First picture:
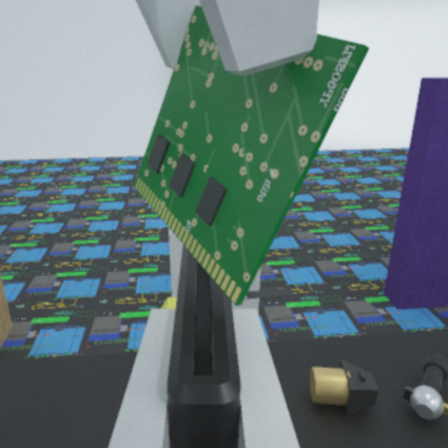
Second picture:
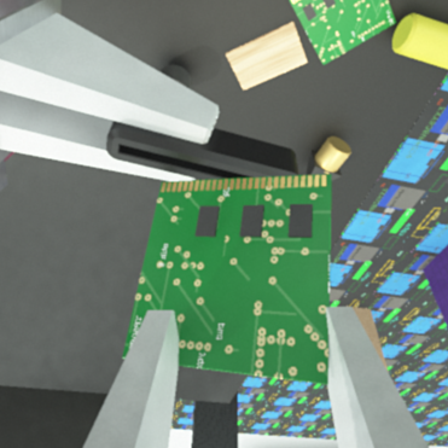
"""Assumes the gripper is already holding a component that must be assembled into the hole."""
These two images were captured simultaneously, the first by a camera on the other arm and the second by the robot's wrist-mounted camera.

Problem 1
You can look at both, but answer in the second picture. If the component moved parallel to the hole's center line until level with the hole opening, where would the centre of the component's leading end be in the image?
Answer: (240, 161)
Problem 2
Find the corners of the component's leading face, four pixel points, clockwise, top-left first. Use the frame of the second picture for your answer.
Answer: (163, 181), (328, 173), (328, 176), (165, 183)
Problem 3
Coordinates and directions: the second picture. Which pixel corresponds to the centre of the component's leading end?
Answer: (240, 178)
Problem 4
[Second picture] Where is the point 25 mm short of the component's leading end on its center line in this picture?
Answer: (231, 255)
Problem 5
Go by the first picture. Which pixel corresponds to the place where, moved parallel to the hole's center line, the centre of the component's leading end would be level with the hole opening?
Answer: (177, 263)
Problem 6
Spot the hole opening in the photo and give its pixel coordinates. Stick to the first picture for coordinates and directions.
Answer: (203, 284)
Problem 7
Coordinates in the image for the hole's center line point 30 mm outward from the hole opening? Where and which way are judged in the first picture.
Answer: (203, 166)
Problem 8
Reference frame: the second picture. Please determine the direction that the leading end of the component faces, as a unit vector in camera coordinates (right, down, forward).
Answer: [0.12, -0.90, 0.41]
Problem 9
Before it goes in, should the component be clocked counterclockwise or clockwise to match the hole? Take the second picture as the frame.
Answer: clockwise
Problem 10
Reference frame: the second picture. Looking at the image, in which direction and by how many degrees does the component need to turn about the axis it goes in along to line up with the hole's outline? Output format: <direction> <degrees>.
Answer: clockwise 34
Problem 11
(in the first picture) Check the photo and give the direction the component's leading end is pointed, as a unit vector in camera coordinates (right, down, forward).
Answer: [-0.36, 0.88, 0.32]
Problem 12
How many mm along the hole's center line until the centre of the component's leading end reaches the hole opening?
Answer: 8.5 mm
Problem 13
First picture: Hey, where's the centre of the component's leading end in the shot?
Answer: (176, 235)
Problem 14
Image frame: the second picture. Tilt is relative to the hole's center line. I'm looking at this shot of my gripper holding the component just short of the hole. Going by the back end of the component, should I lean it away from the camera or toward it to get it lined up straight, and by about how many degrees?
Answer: Toward the camera, 20°
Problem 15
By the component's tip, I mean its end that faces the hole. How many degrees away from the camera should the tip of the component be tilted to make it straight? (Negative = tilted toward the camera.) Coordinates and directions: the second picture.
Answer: 20°
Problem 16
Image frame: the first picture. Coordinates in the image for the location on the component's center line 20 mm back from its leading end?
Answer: (204, 167)
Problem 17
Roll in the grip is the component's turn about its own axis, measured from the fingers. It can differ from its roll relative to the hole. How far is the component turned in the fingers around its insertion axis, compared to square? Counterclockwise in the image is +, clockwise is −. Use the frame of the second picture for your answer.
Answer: 15°
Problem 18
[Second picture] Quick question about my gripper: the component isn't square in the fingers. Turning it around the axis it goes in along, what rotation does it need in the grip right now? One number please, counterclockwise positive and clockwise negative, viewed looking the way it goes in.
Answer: -15°
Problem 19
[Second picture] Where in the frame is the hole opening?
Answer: (205, 170)
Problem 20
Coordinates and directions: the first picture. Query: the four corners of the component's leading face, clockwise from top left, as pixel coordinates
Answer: (134, 187), (138, 188), (238, 303), (233, 304)
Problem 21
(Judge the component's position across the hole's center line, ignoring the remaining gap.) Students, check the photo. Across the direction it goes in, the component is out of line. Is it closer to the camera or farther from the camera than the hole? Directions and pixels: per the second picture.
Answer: Closer
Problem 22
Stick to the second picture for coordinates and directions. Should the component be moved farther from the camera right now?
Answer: Yes
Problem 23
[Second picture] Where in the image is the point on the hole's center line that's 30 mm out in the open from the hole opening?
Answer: (199, 239)
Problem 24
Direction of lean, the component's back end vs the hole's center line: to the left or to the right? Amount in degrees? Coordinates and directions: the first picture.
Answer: right, 21°
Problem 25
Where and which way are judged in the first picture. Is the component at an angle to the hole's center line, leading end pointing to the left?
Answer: yes
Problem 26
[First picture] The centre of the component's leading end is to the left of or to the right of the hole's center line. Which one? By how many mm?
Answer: left, 6.6 mm
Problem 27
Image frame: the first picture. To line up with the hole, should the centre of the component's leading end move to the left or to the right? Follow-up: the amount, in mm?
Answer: right, 6.6 mm
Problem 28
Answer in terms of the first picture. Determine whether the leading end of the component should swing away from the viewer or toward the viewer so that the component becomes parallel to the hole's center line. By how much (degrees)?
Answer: toward, 1°
